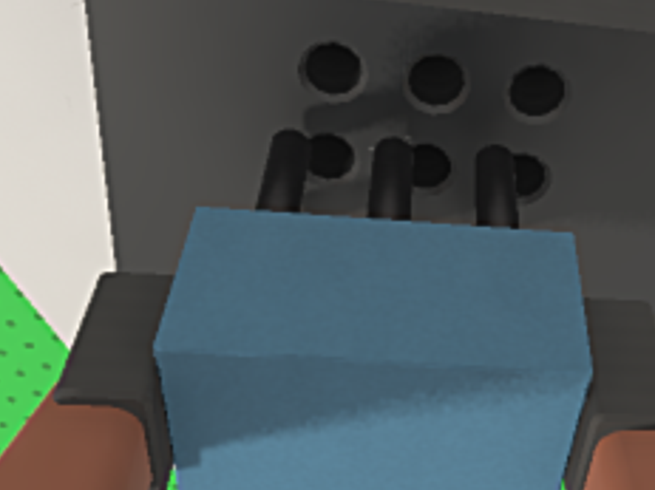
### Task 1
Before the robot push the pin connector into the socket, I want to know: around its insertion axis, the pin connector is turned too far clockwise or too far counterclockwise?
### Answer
Too far counterclockwise
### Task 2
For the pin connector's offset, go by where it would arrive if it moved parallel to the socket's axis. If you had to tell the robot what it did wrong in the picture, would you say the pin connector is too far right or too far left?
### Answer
I'd say it's too far left.
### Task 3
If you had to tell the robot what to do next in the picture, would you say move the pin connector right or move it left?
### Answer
I'd say move it right.
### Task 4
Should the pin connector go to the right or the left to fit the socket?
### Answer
It should go to the right.
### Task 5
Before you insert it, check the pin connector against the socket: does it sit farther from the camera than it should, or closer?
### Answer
Farther
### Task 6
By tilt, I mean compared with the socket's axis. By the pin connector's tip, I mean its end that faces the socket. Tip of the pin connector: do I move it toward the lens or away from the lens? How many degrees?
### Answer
Away from the lens, 2°
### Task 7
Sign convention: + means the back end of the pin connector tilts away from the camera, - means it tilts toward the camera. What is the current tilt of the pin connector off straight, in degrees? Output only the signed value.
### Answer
+2
